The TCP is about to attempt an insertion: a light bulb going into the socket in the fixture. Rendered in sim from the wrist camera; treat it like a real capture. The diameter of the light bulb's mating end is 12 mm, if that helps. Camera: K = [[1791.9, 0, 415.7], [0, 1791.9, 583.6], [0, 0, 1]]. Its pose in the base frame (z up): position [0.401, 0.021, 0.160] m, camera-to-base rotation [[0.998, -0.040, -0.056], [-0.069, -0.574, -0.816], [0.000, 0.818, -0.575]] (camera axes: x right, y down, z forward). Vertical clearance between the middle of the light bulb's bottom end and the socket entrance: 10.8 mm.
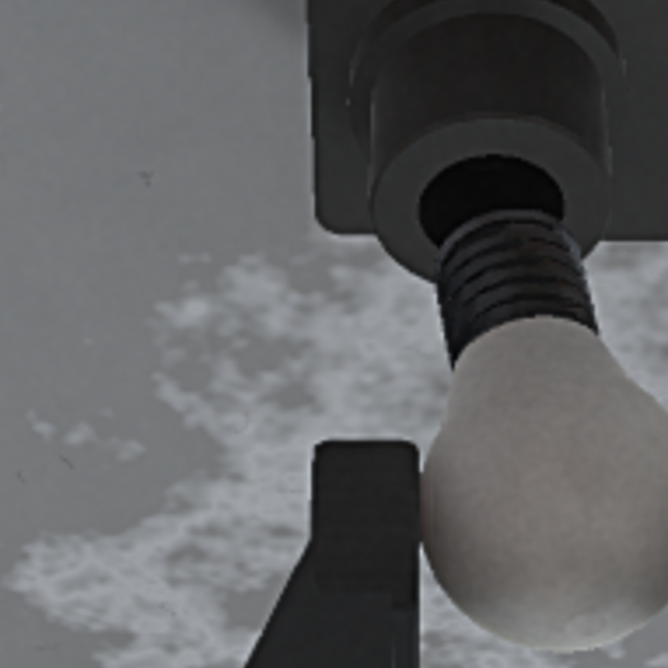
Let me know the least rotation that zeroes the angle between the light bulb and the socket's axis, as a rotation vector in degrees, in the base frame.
[-1, -7, 0]
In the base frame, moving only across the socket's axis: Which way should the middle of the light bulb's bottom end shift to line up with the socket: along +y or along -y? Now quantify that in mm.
-y, 5 mm
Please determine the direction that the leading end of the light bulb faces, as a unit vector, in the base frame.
[-0.13, 0.01, -0.99]
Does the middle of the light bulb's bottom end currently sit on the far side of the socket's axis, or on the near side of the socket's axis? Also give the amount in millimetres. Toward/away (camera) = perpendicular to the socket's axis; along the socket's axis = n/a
Near side, 5 mm
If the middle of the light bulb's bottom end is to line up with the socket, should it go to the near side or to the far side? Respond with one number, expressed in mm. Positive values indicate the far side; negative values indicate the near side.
5
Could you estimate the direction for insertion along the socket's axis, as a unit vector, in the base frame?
[0.00, 0.00, -1.00]
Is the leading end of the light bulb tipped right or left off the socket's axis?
Left
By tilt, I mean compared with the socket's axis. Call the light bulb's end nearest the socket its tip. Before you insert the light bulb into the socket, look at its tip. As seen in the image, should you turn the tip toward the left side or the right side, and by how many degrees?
The right side, 7 degrees
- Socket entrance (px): [491, 211]
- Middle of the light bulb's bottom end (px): [505, 260]
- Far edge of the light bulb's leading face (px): [506, 310]
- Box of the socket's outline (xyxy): [418, 154, 564, 263]
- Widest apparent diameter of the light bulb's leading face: 144 px
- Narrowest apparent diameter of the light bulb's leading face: 101 px
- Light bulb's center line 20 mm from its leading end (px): [547, 453]
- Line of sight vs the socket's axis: 43 deg
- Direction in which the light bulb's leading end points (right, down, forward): [-0.13, -0.81, 0.57]
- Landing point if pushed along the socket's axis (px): [501, 167]
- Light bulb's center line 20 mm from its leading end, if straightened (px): [512, 455]
